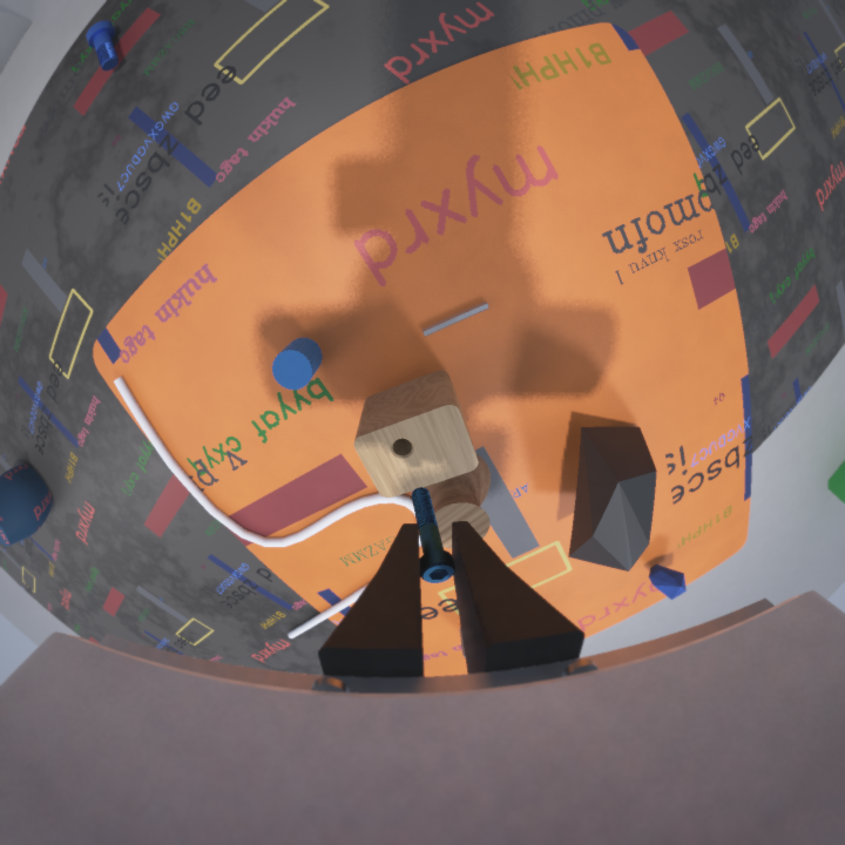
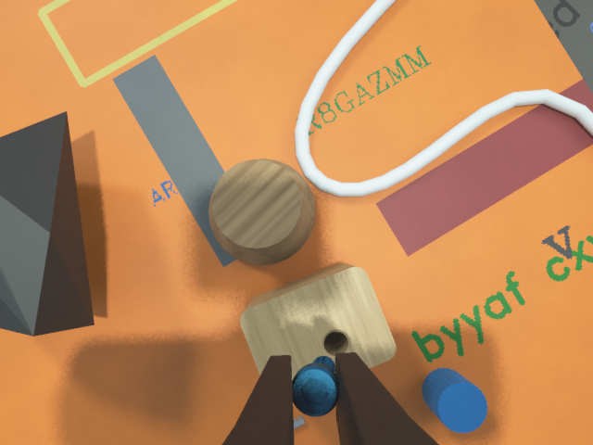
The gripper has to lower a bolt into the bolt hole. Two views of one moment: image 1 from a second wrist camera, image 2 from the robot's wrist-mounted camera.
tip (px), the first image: (420, 493)
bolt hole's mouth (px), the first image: (402, 448)
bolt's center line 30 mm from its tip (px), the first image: (437, 569)
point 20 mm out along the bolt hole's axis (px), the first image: (401, 478)
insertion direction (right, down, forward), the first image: [-0.03, -0.44, 0.90]
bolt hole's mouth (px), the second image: (336, 344)
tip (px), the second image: (323, 367)
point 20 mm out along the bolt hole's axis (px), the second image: (343, 358)
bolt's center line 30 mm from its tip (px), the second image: (315, 389)
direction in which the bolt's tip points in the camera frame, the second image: [0.11, 0.15, 0.98]
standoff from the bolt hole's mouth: 29.0 mm
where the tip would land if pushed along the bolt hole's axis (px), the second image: (316, 344)
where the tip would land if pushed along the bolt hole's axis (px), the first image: (418, 447)

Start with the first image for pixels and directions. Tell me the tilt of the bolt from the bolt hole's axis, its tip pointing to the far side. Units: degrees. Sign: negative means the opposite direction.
-6

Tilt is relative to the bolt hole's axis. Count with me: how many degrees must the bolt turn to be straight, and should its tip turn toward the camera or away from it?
6 degrees, away from the camera.

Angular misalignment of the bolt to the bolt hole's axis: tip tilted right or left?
left
